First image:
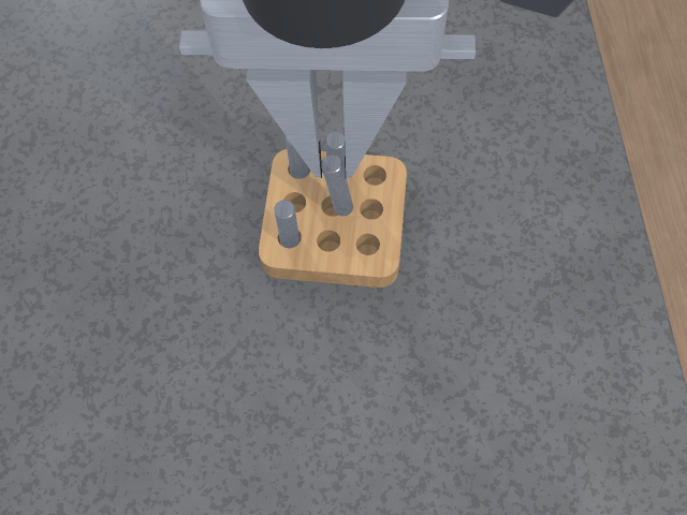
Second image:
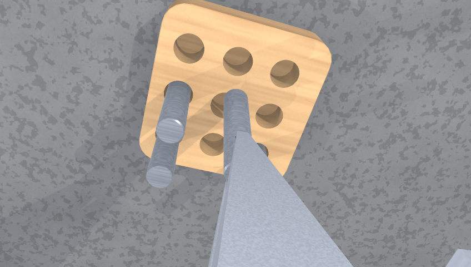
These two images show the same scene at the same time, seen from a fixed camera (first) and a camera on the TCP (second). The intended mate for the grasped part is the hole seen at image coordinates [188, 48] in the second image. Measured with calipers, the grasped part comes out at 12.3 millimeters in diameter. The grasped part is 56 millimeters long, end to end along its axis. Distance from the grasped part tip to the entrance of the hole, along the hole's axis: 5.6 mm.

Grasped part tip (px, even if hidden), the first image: [343, 207]
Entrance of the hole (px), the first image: [374, 175]
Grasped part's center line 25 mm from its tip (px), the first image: [338, 189]
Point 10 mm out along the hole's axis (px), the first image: [375, 167]
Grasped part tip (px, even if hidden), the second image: [235, 98]
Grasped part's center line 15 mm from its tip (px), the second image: [236, 115]
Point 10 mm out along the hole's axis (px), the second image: [187, 55]
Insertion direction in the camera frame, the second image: [-0.04, -0.49, 0.87]
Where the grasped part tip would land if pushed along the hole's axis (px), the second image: [235, 94]
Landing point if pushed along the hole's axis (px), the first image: [343, 211]
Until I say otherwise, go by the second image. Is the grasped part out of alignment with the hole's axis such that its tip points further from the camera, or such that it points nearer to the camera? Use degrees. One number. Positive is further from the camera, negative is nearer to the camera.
-6
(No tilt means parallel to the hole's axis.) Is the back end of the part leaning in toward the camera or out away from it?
away
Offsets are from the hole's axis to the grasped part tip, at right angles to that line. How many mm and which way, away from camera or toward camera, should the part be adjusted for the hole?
23.2 mm toward the camera.
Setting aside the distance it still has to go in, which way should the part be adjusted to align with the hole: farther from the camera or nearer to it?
Nearer
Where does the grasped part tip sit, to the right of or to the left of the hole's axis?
Right
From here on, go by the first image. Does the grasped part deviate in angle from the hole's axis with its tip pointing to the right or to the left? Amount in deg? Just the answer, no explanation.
6° right
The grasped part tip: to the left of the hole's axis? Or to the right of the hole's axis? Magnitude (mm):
19.6 mm left
